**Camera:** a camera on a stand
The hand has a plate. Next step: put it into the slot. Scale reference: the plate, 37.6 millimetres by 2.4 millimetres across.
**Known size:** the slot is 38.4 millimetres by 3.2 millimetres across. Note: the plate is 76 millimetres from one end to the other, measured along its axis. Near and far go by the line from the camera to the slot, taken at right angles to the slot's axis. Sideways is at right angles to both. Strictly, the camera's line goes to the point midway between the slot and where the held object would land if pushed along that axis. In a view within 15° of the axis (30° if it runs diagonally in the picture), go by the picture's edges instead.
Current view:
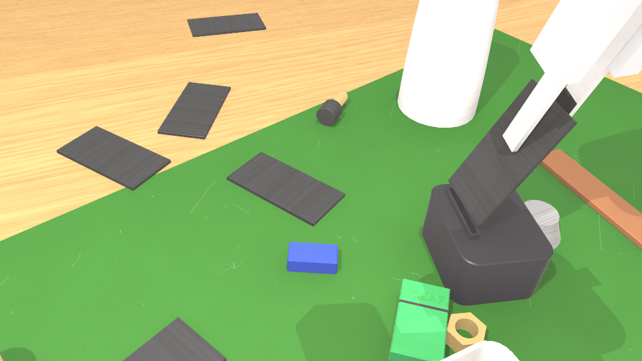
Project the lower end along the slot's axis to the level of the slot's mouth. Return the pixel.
(462, 206)

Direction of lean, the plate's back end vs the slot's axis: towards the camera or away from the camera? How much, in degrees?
away, 14 degrees

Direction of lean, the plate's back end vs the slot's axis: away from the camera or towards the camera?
away

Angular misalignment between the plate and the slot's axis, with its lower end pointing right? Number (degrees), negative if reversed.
-22

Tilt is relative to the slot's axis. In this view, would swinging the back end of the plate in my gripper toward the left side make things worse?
No

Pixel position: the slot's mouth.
(462, 209)

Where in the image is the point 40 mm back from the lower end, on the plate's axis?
(508, 152)

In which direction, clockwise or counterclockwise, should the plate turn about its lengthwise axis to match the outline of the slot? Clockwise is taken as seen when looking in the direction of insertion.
clockwise

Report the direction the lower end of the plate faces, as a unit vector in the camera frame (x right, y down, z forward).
[-0.47, 0.71, 0.52]

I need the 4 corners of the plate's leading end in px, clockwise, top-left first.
(447, 180), (450, 181), (480, 227), (477, 226)

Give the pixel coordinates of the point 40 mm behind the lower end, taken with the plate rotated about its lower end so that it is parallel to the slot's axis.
(480, 148)
